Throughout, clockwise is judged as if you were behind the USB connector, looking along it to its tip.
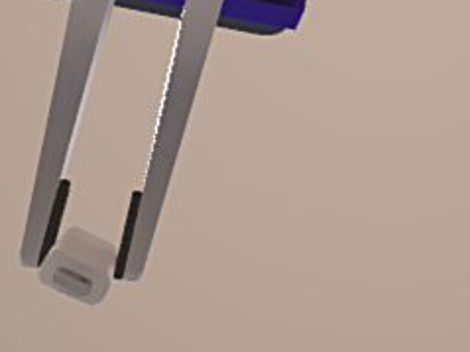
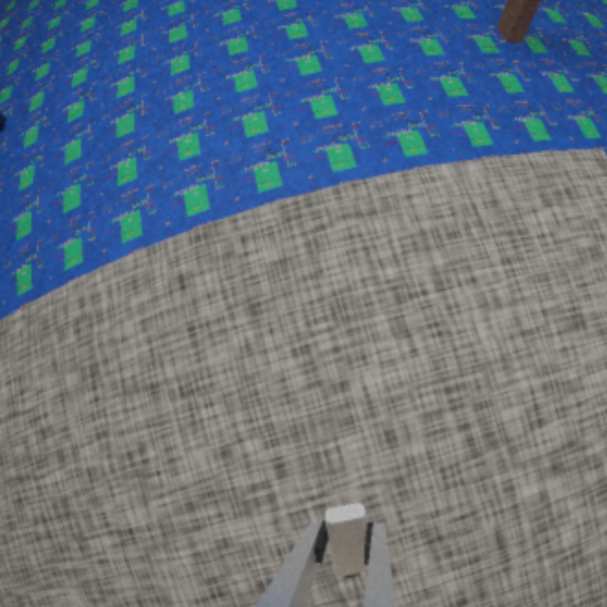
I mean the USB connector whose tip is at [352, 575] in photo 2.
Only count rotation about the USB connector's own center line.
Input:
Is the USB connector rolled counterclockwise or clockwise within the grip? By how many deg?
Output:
17° counterclockwise
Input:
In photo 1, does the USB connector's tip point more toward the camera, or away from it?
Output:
Toward
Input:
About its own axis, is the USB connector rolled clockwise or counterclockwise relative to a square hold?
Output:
Counterclockwise
